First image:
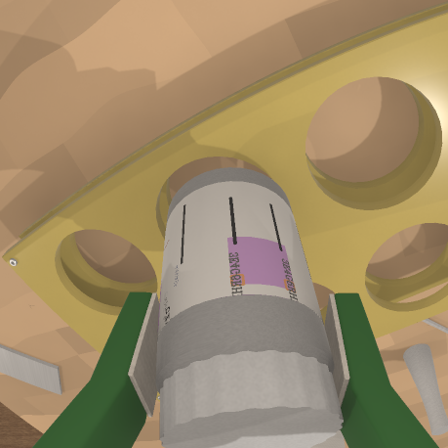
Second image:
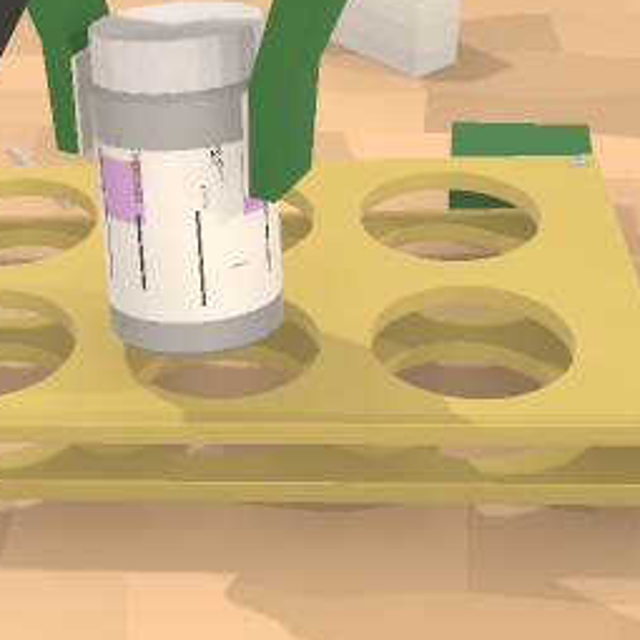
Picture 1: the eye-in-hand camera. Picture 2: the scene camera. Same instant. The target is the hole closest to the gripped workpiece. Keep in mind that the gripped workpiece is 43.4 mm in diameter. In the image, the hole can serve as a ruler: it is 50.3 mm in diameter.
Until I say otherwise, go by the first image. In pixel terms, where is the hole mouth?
(220, 218)
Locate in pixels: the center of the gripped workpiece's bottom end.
(229, 216)
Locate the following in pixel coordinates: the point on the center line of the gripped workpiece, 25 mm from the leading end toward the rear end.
(234, 269)
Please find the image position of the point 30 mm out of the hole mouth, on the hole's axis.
(211, 269)
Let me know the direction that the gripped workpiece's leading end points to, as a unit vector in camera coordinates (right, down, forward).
[-0.13, -0.69, 0.71]
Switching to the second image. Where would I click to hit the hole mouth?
(221, 340)
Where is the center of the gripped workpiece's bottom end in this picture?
(197, 324)
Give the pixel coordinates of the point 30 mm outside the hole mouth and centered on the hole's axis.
(218, 240)
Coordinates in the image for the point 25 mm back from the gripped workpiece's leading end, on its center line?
(190, 231)
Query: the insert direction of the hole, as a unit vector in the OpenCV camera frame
[0.08, 0.83, 0.56]
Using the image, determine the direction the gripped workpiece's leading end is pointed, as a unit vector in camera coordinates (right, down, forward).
[0.10, 0.92, 0.39]
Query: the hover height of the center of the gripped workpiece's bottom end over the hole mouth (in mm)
7
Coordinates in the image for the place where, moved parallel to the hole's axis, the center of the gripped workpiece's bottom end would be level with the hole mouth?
(198, 346)
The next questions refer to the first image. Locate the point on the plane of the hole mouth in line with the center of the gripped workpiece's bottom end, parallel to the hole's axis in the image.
(230, 207)
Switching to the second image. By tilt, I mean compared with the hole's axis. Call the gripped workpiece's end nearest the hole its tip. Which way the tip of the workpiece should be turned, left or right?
It should be turned to the left.
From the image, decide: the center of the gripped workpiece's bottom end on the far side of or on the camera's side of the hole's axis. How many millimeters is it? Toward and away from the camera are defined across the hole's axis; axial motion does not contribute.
2 mm to the camera's side
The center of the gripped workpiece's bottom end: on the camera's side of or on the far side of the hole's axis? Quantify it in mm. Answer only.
2 mm to the camera's side
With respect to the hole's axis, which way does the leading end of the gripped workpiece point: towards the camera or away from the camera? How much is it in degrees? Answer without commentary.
10.9 deg towards
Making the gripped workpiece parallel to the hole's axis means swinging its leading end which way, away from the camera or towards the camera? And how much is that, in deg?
10.9 deg away
